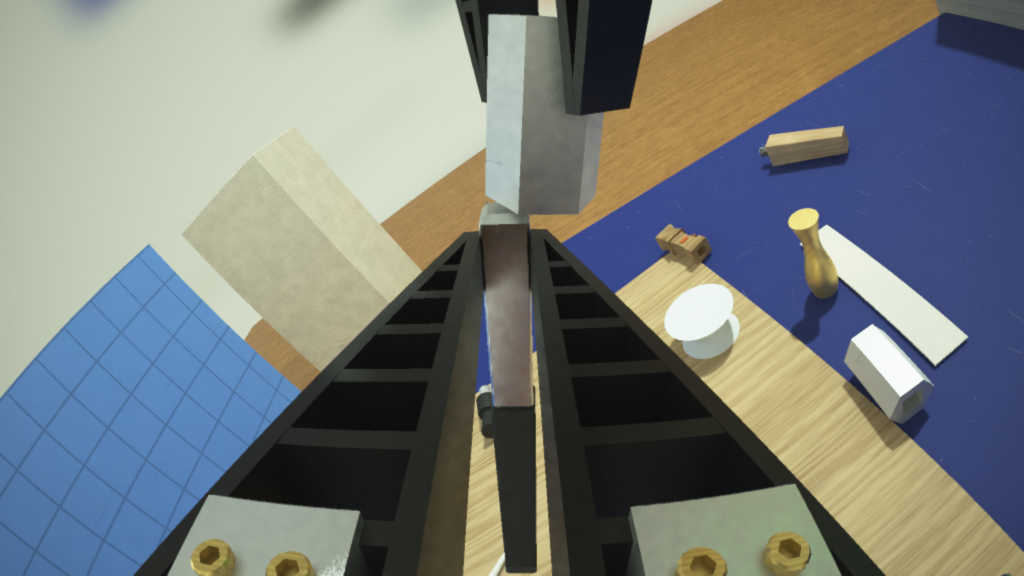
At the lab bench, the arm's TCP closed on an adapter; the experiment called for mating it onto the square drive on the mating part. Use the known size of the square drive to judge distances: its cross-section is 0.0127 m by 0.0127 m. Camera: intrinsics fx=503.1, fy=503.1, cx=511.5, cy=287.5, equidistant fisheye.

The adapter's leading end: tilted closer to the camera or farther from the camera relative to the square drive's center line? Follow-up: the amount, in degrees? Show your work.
If it were straight, the adapter would be seen about 71° from end-on
It's seen about 69° from end-on
Its tail end leans 71 - 69 = 2° closer to the camera, so its leading end points farther from the camera
Answer: Farther, 2°
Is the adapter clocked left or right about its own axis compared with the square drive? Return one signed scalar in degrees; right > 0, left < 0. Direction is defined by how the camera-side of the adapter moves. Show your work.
Across its leading end, its midline runs from (497, 187) to (587, 205)
Matched to the square drive, that would run from (492, 194) to (589, 198)
So it's rolled about 24° left
Answer: -24
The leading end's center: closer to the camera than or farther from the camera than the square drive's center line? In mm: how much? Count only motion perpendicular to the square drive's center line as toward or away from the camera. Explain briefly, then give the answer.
Leading end at (541, 196), square drive at (504, 207)
Gap along the axis ≈ 1.2 mm
Pushed straight on, it lands at (541, 200)
Its miss has a component of 6.1 px farther from the camera
Scale that way ≈ 1.3 px/mm
Offset = 6.1 / 1.3 = 4.7 mm
Answer: Farther, 4.7 mm
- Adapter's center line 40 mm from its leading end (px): (549, 43)
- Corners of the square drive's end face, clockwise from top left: (485, 201), (525, 200), (525, 214), (482, 215)
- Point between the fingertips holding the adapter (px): (550, 103)
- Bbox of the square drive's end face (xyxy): [482, 200, 525, 215]
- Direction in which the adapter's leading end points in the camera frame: [-0.03, 0.85, 0.52]
